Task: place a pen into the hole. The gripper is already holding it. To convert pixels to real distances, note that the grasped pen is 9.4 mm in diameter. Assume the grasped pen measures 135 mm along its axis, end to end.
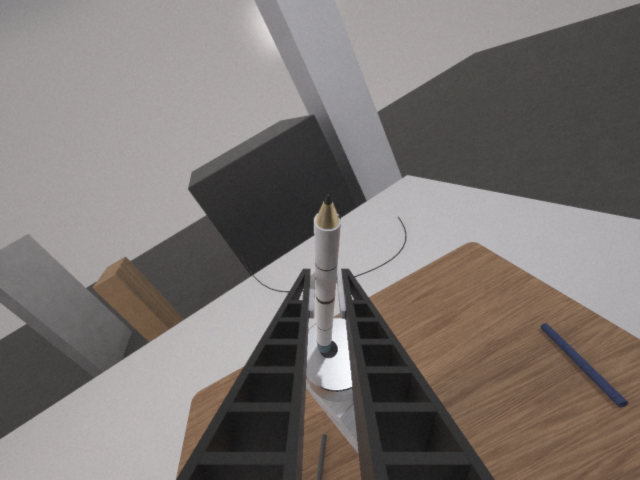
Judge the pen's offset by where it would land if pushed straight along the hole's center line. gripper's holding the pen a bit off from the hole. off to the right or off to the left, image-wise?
to the left
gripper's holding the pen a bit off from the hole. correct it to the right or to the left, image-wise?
to the right
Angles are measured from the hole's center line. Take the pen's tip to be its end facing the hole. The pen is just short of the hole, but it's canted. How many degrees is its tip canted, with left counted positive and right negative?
+3.7°
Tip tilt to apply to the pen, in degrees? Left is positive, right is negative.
-3.7°
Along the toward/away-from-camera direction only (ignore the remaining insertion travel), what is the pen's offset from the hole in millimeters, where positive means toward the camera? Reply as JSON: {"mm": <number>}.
{"mm": -1.5}
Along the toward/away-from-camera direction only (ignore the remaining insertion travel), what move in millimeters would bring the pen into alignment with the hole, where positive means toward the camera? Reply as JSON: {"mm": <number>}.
{"mm": 1.5}
